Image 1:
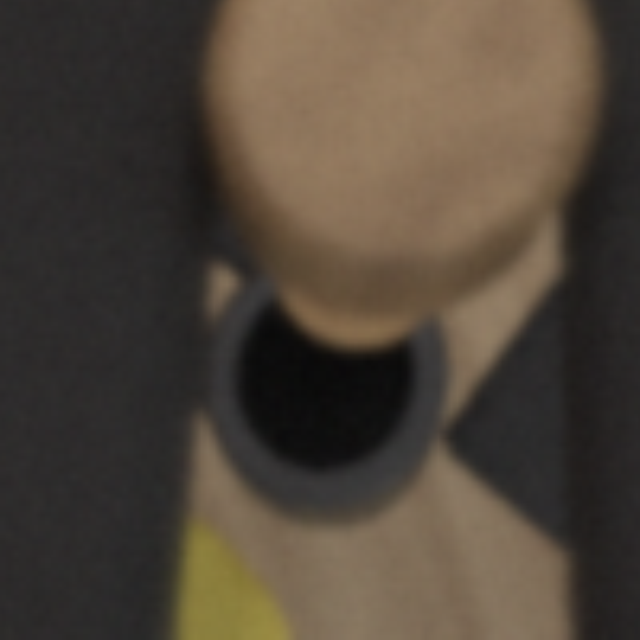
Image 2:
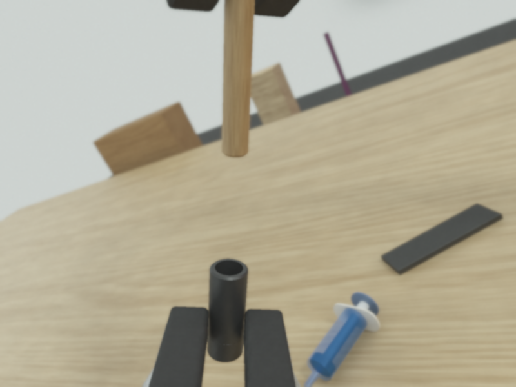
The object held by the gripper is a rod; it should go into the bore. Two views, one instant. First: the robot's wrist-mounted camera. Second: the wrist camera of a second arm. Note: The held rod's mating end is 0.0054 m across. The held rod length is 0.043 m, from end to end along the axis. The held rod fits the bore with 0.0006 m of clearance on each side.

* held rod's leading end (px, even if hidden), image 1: (361, 252)
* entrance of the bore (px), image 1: (325, 374)
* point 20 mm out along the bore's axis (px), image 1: (318, 335)
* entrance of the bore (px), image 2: (229, 267)
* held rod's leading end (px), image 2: (234, 154)
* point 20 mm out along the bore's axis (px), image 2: (233, 187)
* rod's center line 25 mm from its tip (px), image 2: (238, 20)
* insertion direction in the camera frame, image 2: [-0.07, 0.92, 0.38]
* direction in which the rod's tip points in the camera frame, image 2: [-0.05, 0.92, 0.39]
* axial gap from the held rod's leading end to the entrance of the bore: 28.0 mm
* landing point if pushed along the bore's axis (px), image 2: (229, 273)
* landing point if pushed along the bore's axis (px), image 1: (363, 319)
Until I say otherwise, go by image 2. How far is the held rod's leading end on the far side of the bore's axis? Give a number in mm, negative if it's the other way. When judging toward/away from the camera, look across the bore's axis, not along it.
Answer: -2.3
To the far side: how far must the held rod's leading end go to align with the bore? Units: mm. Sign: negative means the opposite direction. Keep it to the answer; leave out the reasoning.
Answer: 2.3
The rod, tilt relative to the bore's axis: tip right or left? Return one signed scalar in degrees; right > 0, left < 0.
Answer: 1
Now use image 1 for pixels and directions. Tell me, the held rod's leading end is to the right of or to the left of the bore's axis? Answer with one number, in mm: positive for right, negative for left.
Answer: 1.3
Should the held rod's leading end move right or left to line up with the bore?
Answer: left
